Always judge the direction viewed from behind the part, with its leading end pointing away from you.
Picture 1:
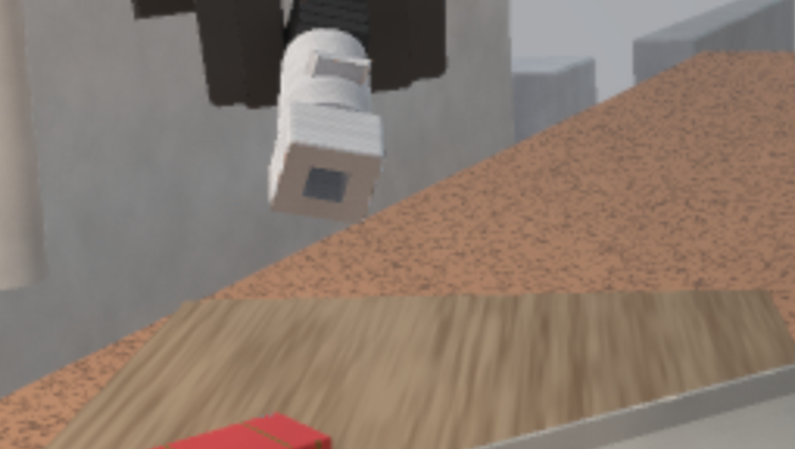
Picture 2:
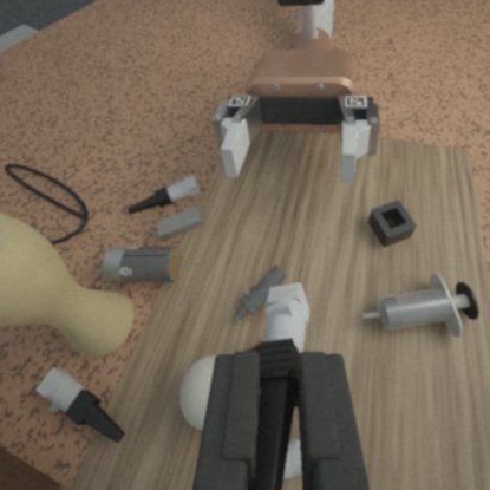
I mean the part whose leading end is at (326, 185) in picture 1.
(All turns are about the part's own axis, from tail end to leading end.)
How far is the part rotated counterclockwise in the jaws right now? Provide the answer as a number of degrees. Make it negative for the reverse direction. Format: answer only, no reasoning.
17

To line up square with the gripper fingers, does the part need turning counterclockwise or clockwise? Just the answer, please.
clockwise
